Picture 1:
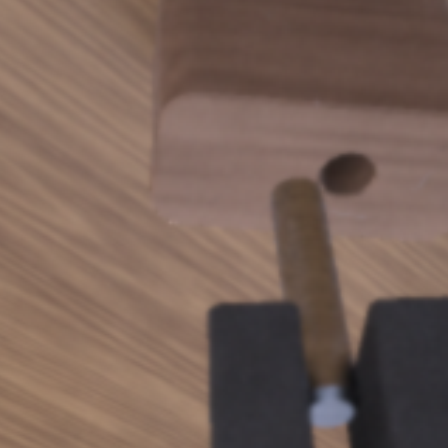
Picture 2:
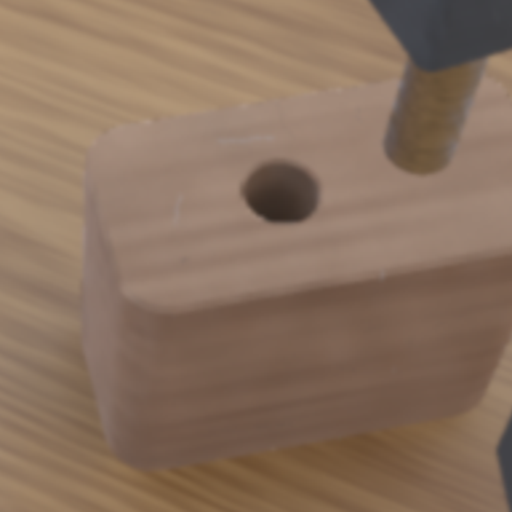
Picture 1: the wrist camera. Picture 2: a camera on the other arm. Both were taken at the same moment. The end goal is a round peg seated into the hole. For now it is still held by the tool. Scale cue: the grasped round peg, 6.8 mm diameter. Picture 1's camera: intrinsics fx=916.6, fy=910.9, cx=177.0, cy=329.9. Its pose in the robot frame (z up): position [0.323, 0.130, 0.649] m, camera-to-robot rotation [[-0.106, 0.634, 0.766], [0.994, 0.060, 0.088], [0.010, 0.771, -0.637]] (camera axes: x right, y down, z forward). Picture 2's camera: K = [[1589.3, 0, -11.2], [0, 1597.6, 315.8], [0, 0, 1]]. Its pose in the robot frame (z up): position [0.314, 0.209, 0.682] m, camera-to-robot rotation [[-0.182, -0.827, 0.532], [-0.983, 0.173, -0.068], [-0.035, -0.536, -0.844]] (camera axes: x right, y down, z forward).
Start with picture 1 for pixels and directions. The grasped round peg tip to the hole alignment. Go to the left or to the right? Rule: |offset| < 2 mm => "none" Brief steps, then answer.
Tip at x=295, y=192, hole at x=347, y=176
Gap along the axis ≈ 11.9 mm
Pushed straight in, it lands at x=287, y=135
Its miss has a component of 52.3 px to the left
Scale that way ≈ 7.16 px/mm
Offset = 52.3 / 7.16 = 7.3 mm
So: right
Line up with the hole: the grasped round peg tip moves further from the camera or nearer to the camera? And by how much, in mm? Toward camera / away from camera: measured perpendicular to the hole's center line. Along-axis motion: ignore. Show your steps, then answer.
Picture 1: tip at x=295, y=192, hole at x=347, y=176
Picture 2: tip at x=416, y=152, hole at x=281, y=191
Let g be the gap along the axis, d the offset away from picture 1's camera, and s the offset to the right in picture 1
s ≈ -7.3 mm
In picture 1 it looks 0.7 mm out along the axis: 0.67 g + 0.74 d + 0.03 s = 0.7
In picture 2 it looks 11.9 mm across the axis (right is positive): -0.71 d - 0.71 s = 11.9
Solving: g = 11.8 mm, d = -9.5 mm
So: 9.5 mm further
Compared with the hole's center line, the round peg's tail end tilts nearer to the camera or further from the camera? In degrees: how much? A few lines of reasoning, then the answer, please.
If it were straight, the round peg would be seen about 42° from end-on
It's seen about 41° from end-on
Its tail end leans 42 - 41 = 1° nearer to the camera, so its tip points further from the camera
So: 1 degree nearer
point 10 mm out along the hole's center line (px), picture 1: x=356, y=223
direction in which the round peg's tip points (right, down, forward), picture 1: [-0.02, -0.75, 0.66]
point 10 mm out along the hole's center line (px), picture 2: x=293, y=130
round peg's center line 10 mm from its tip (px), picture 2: x=438, y=86
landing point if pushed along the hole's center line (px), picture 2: x=394, y=224
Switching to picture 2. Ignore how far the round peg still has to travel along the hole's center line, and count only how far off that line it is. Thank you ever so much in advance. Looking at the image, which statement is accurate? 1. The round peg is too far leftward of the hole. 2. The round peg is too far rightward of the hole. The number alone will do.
2
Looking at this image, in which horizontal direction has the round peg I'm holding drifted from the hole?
To the right.
